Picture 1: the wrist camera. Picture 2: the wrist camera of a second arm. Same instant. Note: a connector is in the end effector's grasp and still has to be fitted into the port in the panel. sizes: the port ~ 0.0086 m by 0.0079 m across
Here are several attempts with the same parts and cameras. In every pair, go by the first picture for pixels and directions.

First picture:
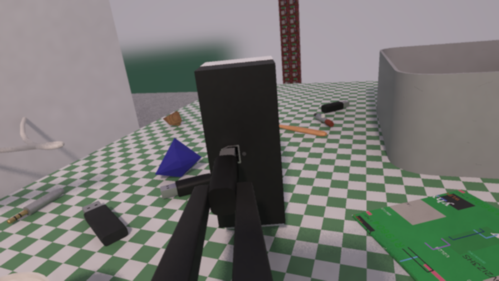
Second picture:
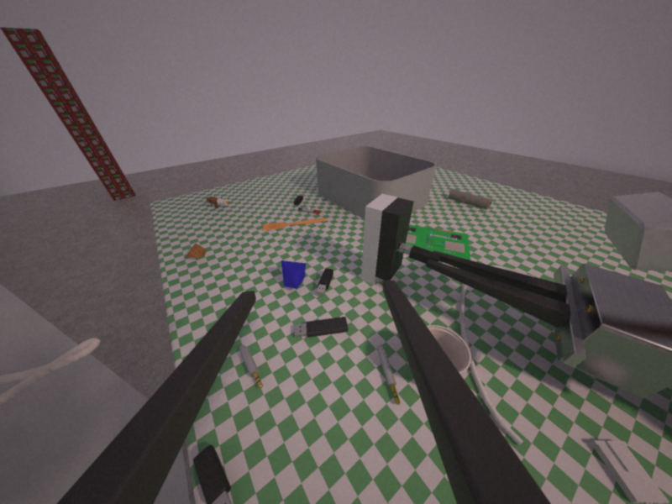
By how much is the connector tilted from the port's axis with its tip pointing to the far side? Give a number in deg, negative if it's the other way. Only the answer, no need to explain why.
-1.7
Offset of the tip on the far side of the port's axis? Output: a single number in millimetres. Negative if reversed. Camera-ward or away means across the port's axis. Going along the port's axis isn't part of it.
-0.4
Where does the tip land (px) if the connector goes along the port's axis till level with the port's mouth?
(228, 153)
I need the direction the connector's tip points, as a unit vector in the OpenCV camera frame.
[-0.01, -0.39, 0.92]
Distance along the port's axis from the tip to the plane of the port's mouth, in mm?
2.4 mm

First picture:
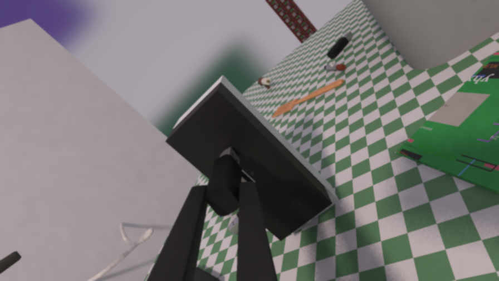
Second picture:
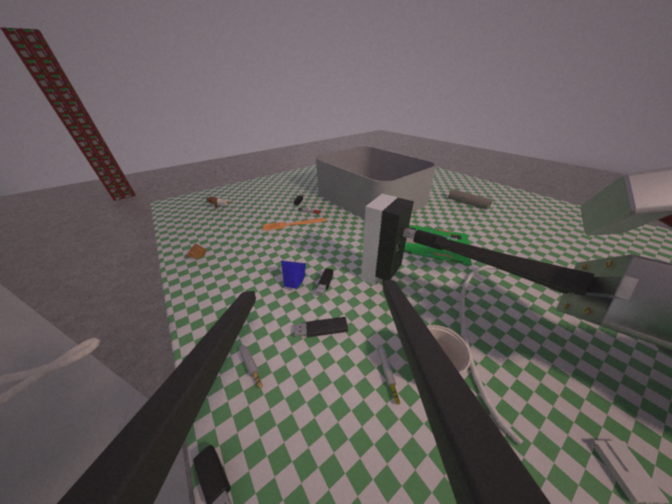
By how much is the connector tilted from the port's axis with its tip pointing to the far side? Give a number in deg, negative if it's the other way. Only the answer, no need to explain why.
0.8
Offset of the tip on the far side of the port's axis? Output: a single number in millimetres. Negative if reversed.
-14.7
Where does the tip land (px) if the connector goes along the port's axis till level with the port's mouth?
(229, 154)
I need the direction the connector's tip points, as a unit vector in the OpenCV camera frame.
[0.01, -0.38, 0.93]
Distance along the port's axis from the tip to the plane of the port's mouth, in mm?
1.7 mm

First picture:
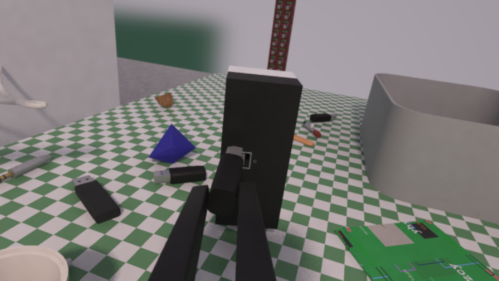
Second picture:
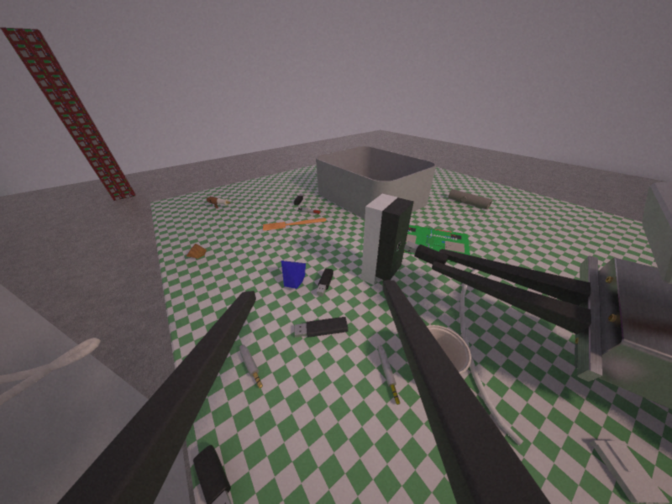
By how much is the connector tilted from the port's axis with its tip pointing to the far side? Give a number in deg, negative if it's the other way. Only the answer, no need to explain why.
-2.4
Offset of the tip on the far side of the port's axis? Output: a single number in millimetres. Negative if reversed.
-8.2
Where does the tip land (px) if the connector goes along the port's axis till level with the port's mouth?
(234, 145)
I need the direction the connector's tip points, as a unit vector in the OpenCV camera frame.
[0.08, -0.43, 0.90]
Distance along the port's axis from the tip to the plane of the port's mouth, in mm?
9.2 mm

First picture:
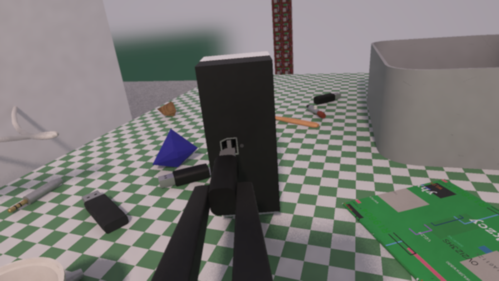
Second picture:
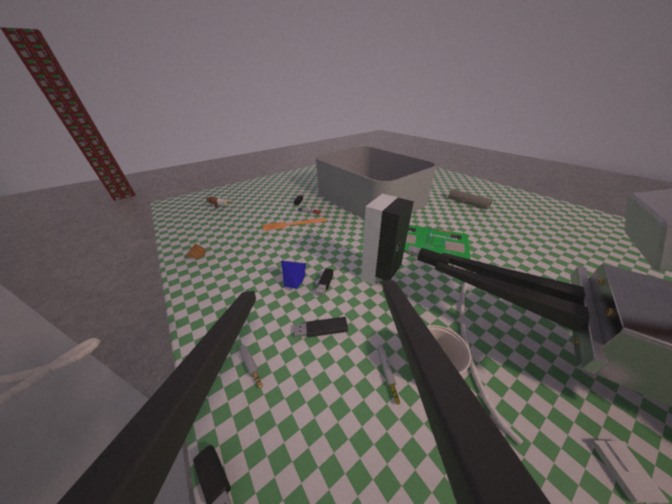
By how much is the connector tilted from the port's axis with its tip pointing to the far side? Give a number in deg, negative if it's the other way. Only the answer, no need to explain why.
0.0
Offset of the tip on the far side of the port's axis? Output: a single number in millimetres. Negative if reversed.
0.0
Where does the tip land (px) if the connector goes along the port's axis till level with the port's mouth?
(229, 146)
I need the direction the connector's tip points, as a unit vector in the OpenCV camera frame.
[-0.01, -0.39, 0.92]
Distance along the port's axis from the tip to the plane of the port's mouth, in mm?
10.9 mm

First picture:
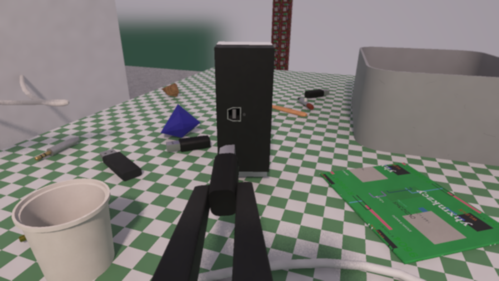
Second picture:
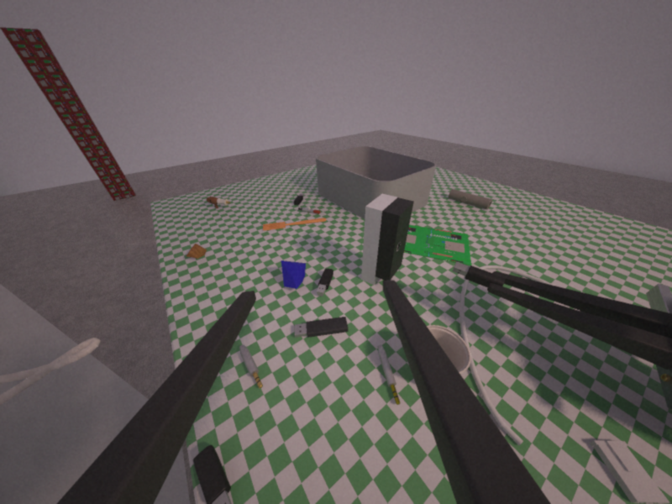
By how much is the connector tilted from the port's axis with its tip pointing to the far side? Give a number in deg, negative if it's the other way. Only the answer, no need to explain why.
-2.6
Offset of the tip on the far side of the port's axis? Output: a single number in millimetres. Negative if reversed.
0.7
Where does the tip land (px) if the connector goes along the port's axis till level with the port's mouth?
(232, 115)
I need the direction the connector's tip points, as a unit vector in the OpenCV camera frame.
[-0.01, -0.44, 0.90]
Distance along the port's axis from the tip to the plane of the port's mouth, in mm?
56.7 mm

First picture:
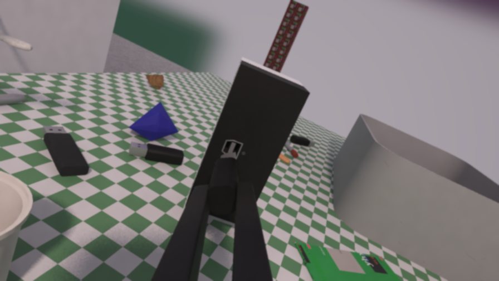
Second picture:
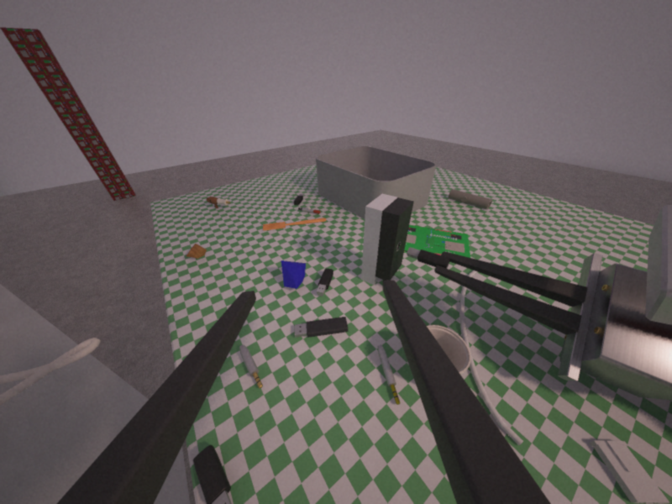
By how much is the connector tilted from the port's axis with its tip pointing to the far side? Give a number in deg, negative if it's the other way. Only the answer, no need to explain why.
2.4
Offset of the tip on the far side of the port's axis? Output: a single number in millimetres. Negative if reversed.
1.8
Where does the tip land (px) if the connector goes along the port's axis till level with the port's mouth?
(230, 151)
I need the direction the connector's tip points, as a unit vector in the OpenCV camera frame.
[0.01, -0.31, 0.95]
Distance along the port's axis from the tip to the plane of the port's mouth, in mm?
11.3 mm
